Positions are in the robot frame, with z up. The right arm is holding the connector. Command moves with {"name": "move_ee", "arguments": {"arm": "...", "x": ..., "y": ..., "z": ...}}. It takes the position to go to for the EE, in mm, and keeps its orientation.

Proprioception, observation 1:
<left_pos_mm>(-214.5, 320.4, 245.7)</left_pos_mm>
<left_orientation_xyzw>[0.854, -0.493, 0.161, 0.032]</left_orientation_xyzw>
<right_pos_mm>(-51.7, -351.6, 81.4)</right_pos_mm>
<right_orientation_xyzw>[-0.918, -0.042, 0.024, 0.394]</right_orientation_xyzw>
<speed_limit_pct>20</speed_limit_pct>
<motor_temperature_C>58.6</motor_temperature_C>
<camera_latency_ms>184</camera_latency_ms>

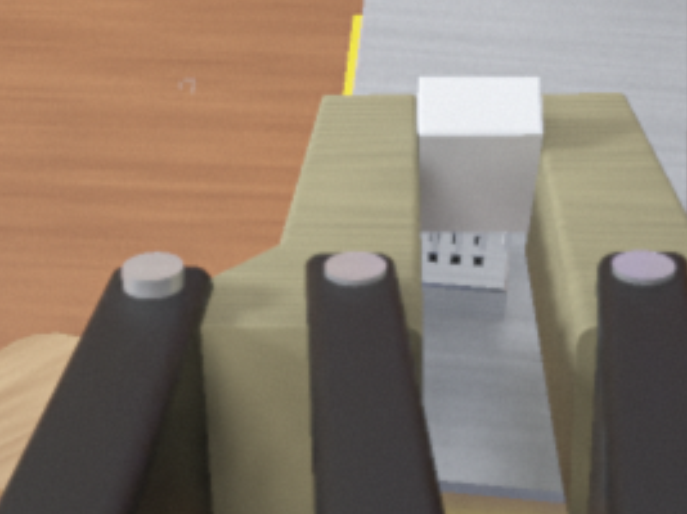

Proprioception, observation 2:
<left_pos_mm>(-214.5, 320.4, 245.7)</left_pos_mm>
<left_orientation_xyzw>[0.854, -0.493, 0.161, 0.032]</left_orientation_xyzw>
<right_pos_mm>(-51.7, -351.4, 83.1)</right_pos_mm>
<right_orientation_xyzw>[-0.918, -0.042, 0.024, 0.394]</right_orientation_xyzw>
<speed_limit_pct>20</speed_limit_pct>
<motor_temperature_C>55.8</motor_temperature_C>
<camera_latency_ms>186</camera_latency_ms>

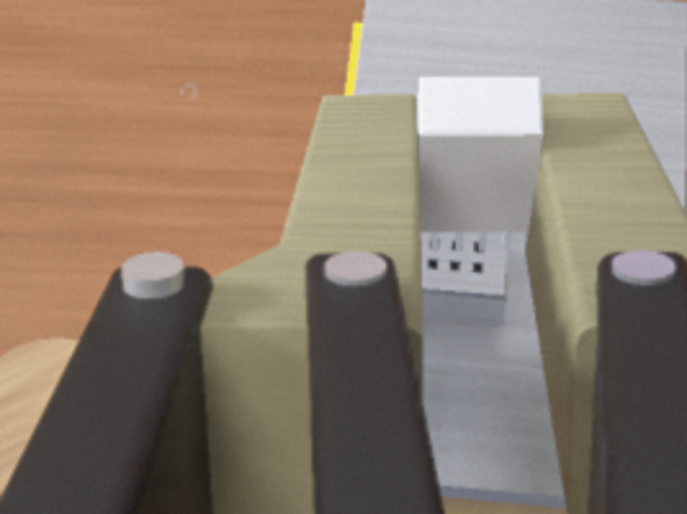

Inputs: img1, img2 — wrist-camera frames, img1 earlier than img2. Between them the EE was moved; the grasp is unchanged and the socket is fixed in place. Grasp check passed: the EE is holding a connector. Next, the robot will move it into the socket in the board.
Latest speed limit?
20%
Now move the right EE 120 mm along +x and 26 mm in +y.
{"name": "move_ee", "arguments": {"arm": "right", "x": 68.3, "y": -325.4, "z": 83.1}}
